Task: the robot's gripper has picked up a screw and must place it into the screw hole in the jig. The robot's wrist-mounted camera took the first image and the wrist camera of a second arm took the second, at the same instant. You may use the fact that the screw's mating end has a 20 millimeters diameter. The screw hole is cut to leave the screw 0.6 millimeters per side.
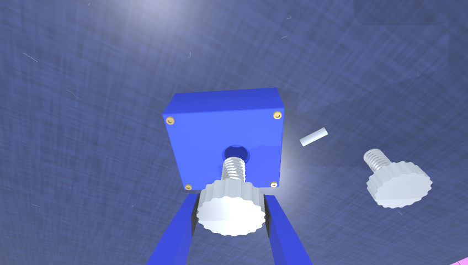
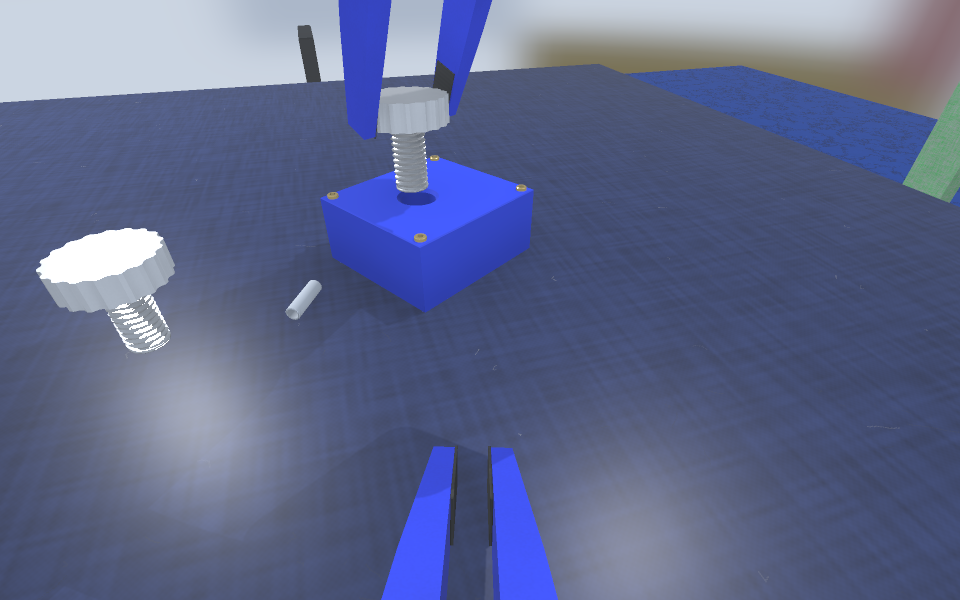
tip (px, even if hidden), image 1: (234, 164)
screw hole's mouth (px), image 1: (236, 156)
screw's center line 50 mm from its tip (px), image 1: (230, 215)
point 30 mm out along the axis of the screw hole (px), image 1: (235, 181)
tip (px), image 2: (412, 187)
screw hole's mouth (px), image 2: (417, 196)
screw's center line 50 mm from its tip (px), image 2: (404, 99)
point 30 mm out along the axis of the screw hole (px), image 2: (414, 146)
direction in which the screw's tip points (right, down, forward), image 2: [0.01, 0.83, 0.56]
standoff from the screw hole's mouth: 3.2 mm
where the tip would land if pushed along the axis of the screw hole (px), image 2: (412, 192)
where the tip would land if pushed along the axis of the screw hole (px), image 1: (234, 161)
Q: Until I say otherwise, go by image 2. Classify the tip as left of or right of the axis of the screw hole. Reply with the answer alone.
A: left
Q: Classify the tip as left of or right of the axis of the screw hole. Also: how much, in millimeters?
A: left, 2.8 mm
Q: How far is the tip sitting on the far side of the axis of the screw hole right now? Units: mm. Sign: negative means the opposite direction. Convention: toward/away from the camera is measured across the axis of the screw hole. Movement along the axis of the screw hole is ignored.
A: +6.6
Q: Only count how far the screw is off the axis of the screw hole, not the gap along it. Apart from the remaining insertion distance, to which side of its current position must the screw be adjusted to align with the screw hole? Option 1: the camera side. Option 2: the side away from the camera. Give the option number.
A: 1
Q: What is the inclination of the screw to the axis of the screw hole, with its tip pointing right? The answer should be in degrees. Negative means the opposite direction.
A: 0
